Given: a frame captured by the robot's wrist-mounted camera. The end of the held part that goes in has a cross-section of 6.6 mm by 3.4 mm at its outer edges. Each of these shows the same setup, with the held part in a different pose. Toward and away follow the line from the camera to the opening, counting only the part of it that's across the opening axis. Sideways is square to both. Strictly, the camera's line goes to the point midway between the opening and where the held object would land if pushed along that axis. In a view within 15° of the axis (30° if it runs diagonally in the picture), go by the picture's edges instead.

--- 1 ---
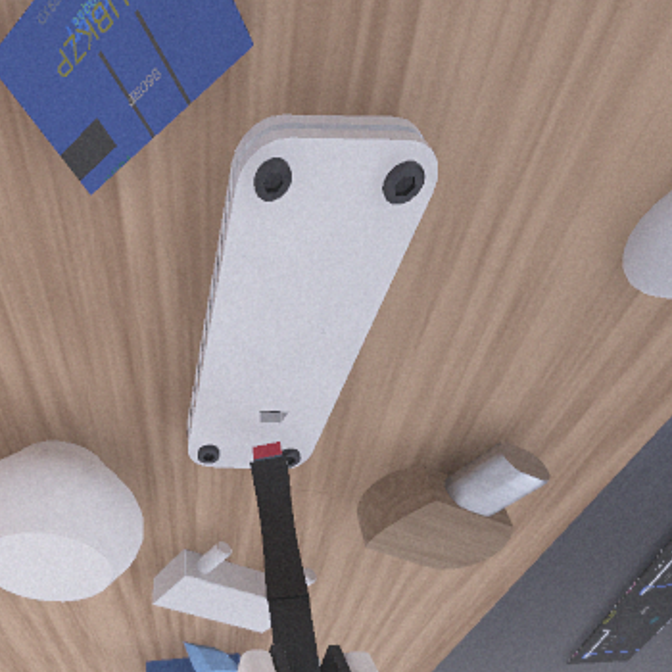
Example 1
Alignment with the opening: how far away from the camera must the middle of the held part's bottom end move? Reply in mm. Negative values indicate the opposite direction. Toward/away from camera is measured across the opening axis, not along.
-6
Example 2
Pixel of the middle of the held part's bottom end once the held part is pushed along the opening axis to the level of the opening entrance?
(265, 437)
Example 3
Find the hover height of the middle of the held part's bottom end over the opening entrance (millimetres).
4 mm

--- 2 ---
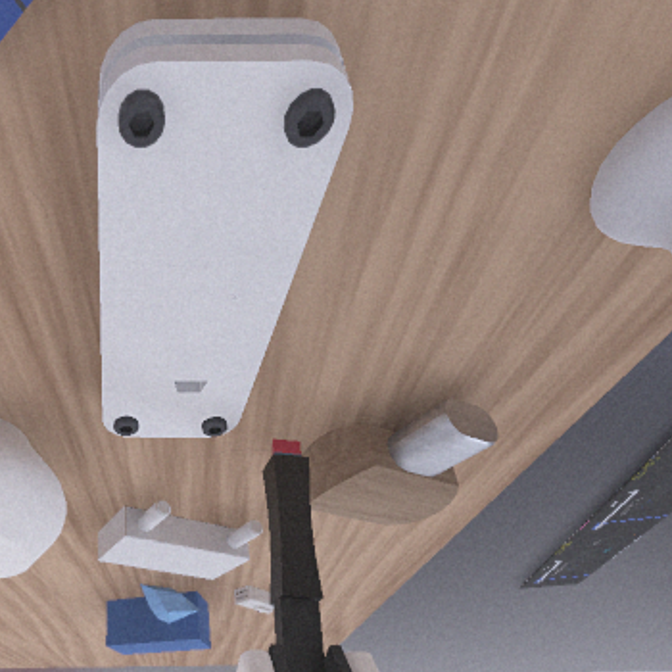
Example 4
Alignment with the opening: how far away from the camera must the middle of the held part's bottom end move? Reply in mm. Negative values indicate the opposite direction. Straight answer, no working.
-25
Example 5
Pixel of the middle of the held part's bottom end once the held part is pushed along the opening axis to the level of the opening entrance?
(283, 439)
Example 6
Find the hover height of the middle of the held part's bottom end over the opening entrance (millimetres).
1 mm

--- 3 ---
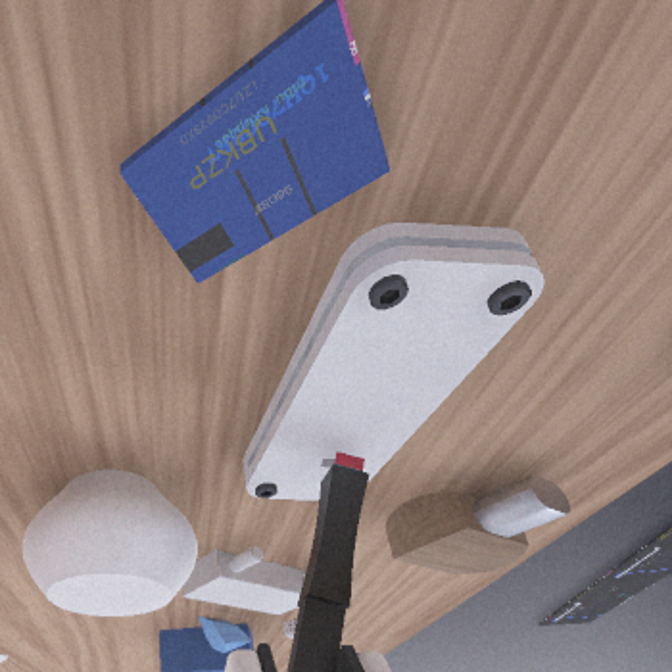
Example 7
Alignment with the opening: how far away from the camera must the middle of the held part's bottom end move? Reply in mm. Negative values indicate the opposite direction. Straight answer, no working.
3
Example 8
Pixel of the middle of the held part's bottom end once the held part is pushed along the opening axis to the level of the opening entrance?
(346, 452)
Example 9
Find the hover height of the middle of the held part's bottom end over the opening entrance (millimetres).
2 mm

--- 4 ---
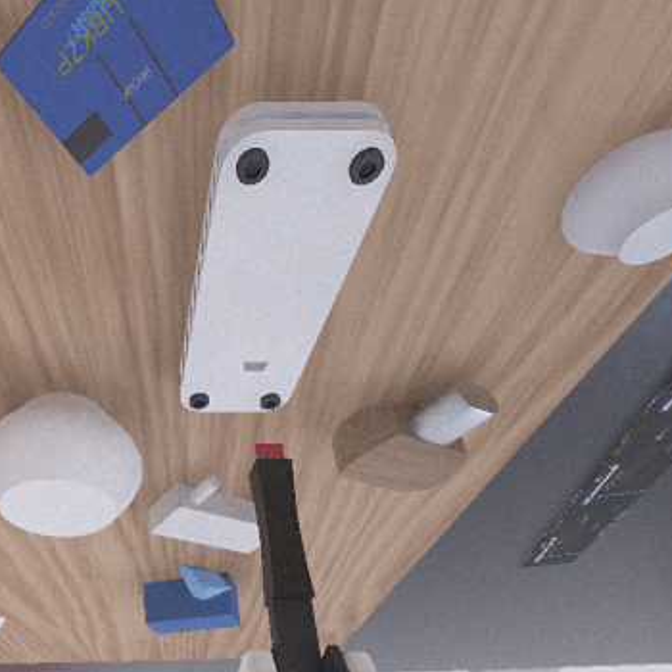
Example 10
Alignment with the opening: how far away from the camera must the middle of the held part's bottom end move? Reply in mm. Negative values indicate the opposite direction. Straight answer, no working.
0
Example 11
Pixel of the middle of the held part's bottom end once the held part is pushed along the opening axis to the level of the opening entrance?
(255, 366)
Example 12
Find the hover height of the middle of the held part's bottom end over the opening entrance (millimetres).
26 mm

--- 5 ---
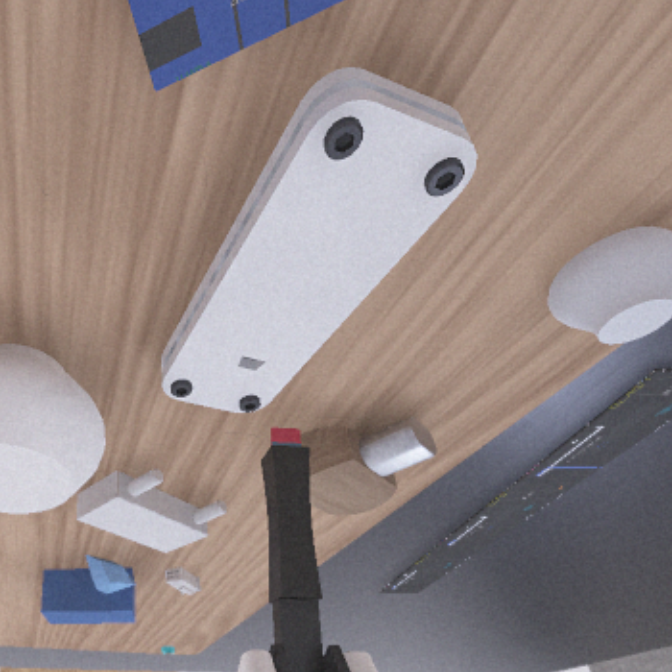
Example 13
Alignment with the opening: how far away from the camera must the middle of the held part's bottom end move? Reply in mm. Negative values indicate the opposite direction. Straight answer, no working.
0
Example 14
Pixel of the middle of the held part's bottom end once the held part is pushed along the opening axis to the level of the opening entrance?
(272, 358)
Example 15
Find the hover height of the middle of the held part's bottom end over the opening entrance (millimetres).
22 mm

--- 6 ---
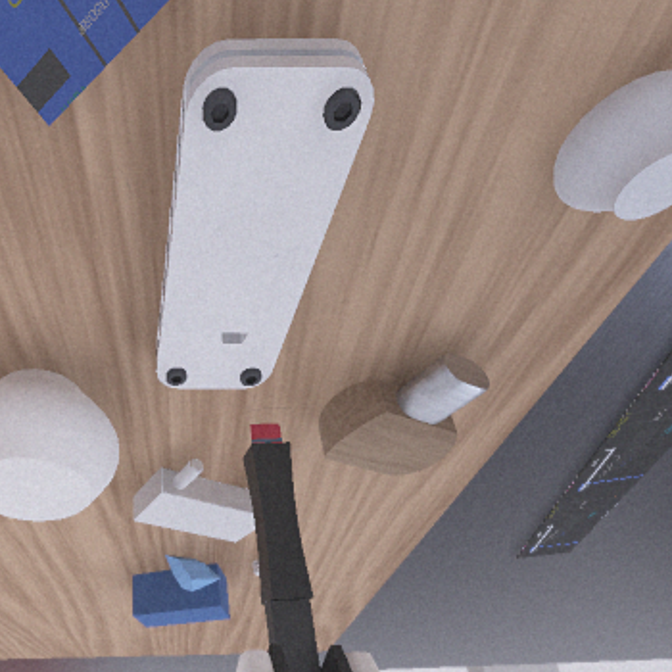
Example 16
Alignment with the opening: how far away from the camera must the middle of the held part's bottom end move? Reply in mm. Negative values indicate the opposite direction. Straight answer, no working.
1
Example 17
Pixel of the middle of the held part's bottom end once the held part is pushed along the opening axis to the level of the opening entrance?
(249, 332)
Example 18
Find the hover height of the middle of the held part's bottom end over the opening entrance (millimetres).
29 mm

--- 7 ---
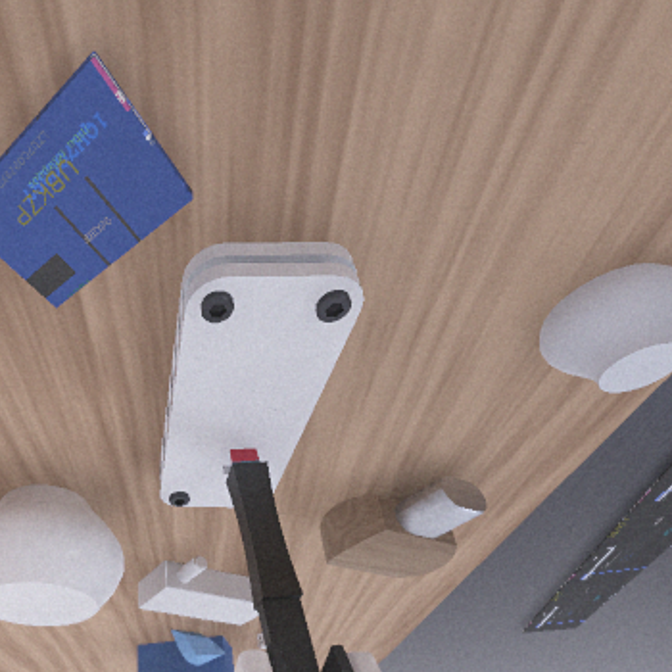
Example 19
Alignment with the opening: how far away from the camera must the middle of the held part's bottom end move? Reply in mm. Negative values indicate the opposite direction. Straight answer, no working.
8
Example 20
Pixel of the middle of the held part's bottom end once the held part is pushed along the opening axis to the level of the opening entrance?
(241, 451)
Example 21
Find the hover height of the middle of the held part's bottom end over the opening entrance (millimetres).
0 mm

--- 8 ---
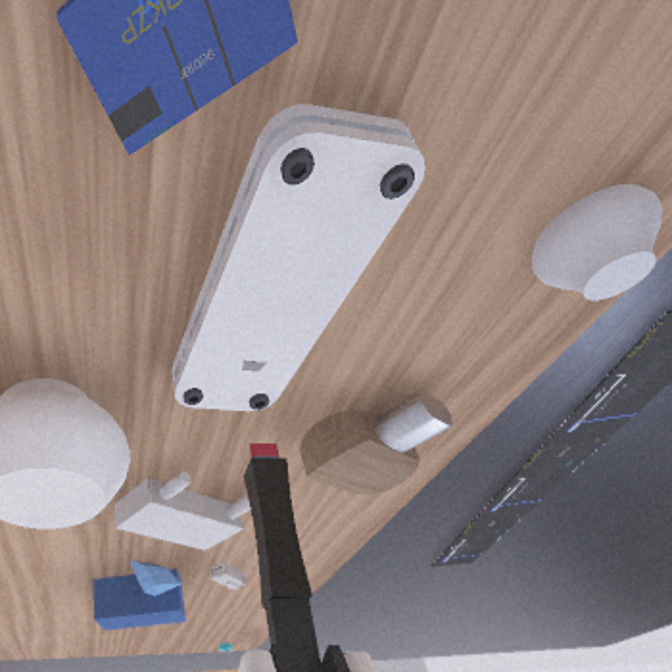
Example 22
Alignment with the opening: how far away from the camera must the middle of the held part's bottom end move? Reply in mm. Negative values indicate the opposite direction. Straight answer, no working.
4
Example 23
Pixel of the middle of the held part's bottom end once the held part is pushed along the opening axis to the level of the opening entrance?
(243, 358)
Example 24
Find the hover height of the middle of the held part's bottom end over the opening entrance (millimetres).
29 mm
